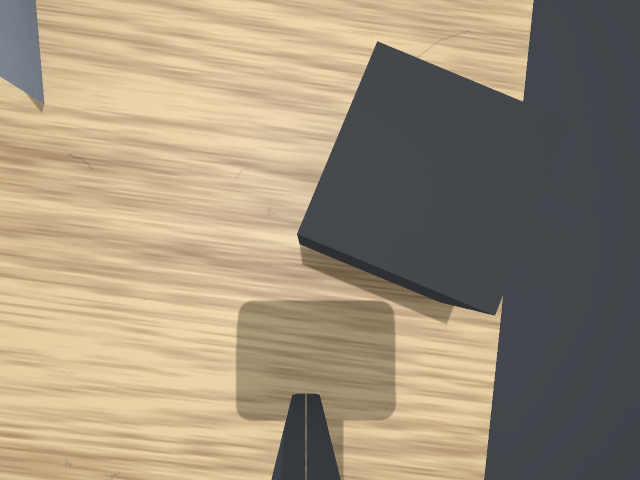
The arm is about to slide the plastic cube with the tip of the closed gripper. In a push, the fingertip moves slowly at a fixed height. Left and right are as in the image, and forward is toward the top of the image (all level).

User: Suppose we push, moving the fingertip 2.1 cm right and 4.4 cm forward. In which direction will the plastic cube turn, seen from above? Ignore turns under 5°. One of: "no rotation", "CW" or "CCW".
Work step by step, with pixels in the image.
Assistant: The push goes from (305, 401) to (384, 237).
In the image, it goes mostly up.
The center of mass is at (413, 192). Projected to the push's height, it's at (403, 199).
The push's line passes through the center of mass.
Pushing up, through the center of mass, slides it with almost no turn.
Answer: no rotation

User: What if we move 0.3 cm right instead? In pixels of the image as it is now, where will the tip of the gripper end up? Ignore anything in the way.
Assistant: (315, 401)
